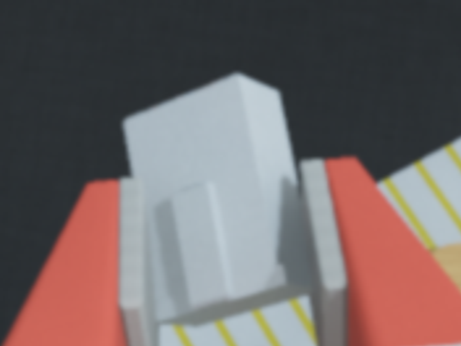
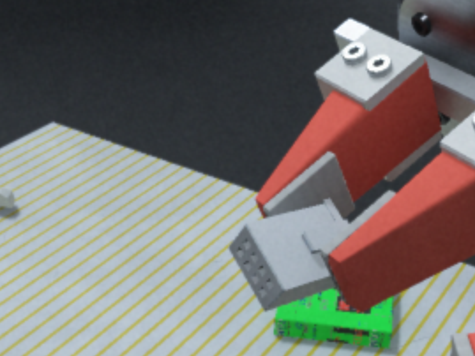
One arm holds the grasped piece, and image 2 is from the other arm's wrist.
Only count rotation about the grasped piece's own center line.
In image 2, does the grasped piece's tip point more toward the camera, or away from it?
Toward
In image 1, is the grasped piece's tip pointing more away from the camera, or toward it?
Away
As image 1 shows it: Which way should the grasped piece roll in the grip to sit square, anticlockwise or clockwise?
Clockwise
